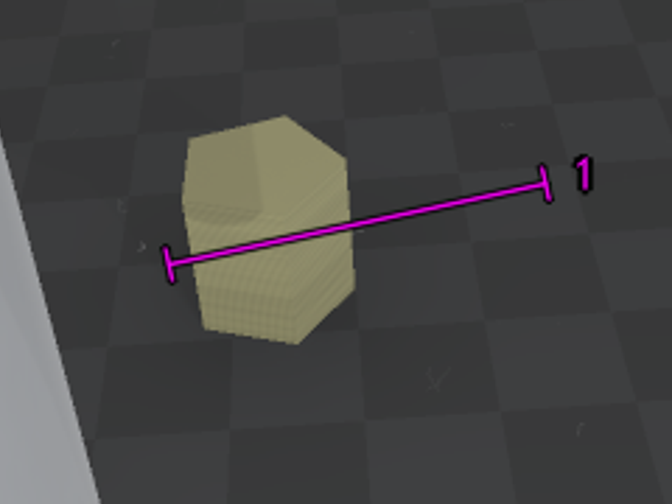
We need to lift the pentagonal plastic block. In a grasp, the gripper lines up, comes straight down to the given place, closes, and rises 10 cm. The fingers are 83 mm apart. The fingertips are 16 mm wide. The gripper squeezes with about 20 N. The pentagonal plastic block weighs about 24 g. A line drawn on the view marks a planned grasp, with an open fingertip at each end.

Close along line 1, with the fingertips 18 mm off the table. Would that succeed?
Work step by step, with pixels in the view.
Open fingertips: (168, 264) and (545, 183)
Way in: clear.
The fingers overlap it by 17 mm from their tips.
Width at the pads: 32 mm
Once gripped, the pads press on it head-on.
Weight: about 24 g
Center of mass: (265, 231), 5 mm horizontally from the middle of where it's gripped
The pads can hold that.
Answer: Yes.
